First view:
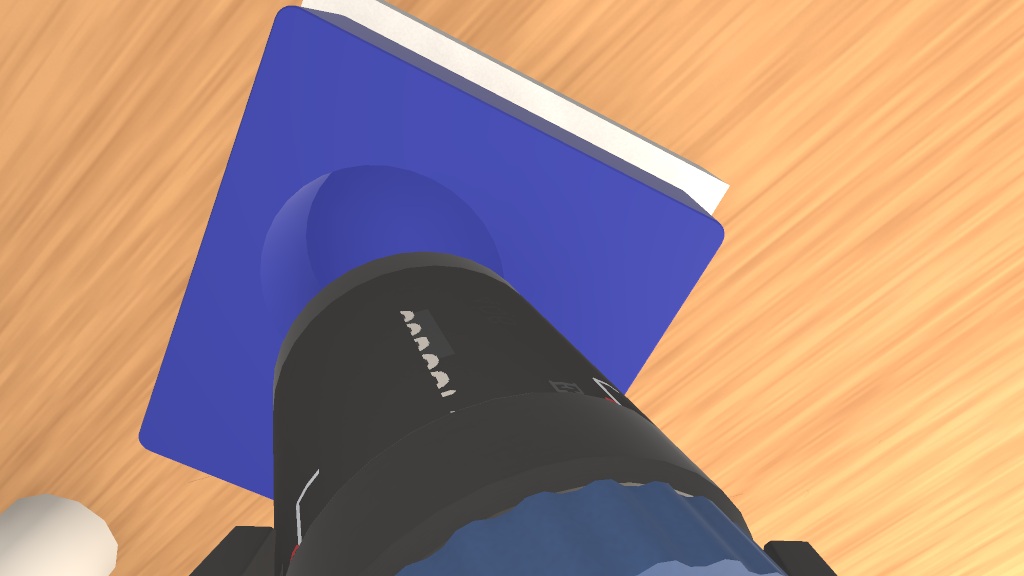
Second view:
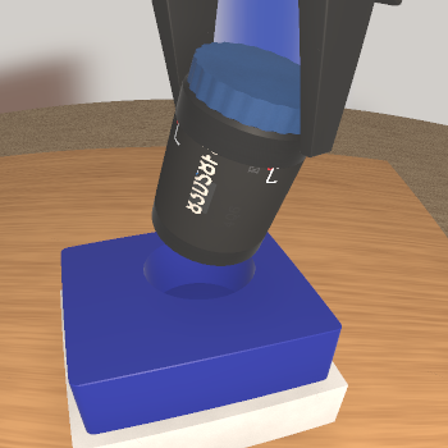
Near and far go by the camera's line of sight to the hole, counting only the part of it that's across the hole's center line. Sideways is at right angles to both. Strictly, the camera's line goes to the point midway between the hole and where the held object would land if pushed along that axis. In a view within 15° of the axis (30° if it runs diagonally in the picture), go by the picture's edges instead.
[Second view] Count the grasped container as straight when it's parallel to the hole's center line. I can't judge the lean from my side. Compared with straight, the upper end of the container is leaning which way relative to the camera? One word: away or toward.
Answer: toward

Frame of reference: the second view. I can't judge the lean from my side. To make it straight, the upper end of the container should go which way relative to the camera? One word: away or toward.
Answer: away

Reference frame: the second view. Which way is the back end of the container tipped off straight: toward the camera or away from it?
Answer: The back end is tipped toward the camera.

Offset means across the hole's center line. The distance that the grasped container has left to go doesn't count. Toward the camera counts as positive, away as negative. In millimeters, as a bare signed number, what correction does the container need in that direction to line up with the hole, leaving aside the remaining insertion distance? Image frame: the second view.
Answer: -16.4

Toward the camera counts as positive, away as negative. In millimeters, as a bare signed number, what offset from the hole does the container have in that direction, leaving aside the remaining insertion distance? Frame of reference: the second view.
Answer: 16.4

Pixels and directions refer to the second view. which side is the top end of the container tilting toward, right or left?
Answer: right

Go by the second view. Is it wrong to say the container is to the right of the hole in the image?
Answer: No
